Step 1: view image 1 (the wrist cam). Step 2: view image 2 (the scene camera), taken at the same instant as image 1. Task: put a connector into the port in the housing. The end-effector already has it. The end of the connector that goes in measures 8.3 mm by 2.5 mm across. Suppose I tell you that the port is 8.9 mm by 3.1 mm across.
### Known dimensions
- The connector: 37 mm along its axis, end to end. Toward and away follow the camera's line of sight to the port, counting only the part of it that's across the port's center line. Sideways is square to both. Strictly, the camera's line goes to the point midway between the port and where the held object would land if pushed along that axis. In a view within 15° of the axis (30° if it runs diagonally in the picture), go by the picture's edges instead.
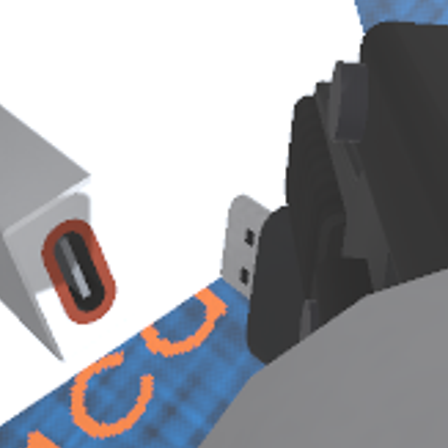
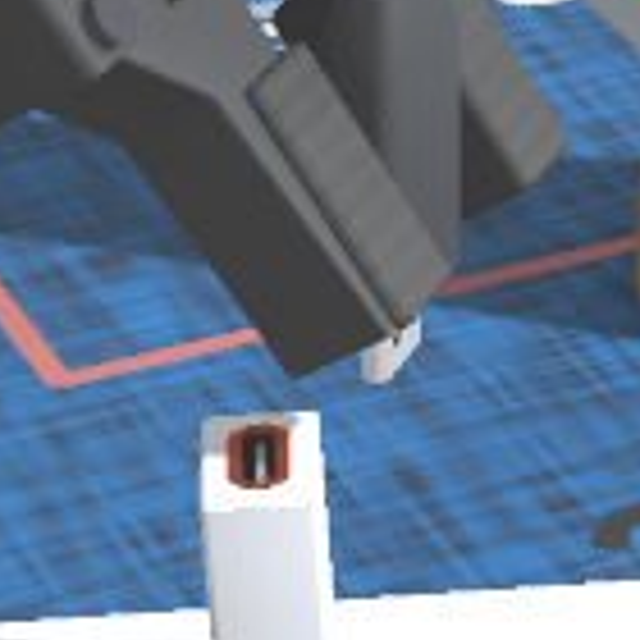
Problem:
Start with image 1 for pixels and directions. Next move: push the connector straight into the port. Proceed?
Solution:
No. Swing the connector's tail end 6° closer to the camera, pivoting on its tip. Roll it 25° counterclockwise, as seen from its tail end. Shift the connector 10.8 mm down in the image and 4.2 mm closer to the camera. Then slide it straight in.
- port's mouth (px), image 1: [79, 272]
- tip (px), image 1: [233, 236]
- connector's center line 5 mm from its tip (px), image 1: [271, 263]
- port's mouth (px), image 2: [258, 456]
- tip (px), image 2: [391, 359]
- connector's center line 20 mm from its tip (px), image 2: [389, 153]
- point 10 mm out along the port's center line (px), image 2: [249, 351]
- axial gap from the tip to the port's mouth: 8.1 mm
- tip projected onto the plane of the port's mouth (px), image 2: [397, 444]
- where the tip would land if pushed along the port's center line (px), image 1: [182, 199]

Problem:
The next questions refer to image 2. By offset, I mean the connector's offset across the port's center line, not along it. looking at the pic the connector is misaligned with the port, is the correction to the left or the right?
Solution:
to the left

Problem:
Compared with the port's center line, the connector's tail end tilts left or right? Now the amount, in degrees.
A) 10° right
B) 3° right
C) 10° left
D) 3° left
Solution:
B
